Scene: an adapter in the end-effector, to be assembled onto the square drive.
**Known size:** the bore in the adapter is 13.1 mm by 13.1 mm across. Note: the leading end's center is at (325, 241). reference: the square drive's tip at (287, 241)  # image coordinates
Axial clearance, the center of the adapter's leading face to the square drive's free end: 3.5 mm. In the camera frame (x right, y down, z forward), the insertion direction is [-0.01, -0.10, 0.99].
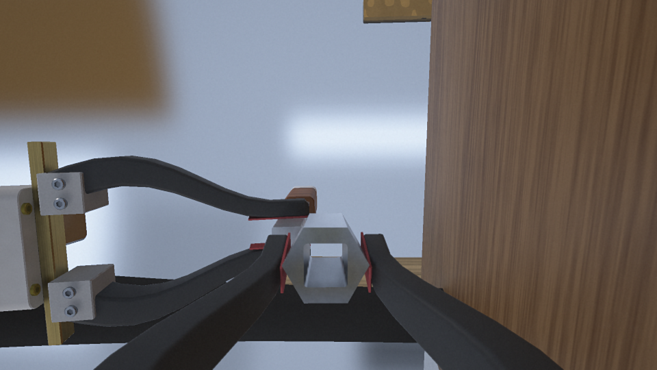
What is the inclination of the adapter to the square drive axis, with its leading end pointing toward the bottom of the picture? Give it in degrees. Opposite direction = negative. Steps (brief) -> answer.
Leading end at (325, 241)
30 mm back along its center line: (325, 257)
If it were straight, that would be at (326, 263)
The difference has a component of 6.5 px toward the top of the picture
At about 2.97 px/mm, that's 6.5 / 2.97 = 2.2 mm
Its rear end leans asin(2.2 / 30) = 4° that way, so its leading end points toward the bottom of the picture
Answer: 4

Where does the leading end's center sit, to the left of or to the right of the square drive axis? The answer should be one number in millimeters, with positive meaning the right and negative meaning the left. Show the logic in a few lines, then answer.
Leading end at (325, 241), square drive at (287, 241)
Gap along the axis ≈ 3.5 mm
Pushed straight on, it lands at (325, 239)
Its miss has a component of 38.5 px to the right
Scale that way ≈ 2.41 px/mm
Offset = 38.5 / 2.41 = 16.0 mm
Answer: 16.0

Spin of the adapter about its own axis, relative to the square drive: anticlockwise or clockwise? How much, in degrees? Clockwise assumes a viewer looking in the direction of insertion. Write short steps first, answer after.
Across its leading end, its midline runs from (295, 241) to (356, 240)
Matched to the square drive, that would run from (295, 242) to (356, 240)
So it's rolled about 1° clockwise
Answer: clockwise, 1°

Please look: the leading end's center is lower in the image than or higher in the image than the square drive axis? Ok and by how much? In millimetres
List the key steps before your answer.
Leading end at (325, 241), square drive at (287, 241)
Gap along the axis ≈ 3.5 mm
Pushed straight on, it lands at (325, 239)
Its miss has a component of 2.7 px toward the top of the picture
Scale that way ≈ 2.36 px/mm
Offset = 2.7 / 2.36 = 1.1 mm
Answer: higher, 1.1 mm

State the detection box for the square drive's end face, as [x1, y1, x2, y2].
[271, 226, 303, 257]

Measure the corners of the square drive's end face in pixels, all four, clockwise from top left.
(271, 227), (302, 226), (303, 256), (272, 257)

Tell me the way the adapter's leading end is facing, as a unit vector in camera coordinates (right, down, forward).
[0.00, -0.03, 1.00]
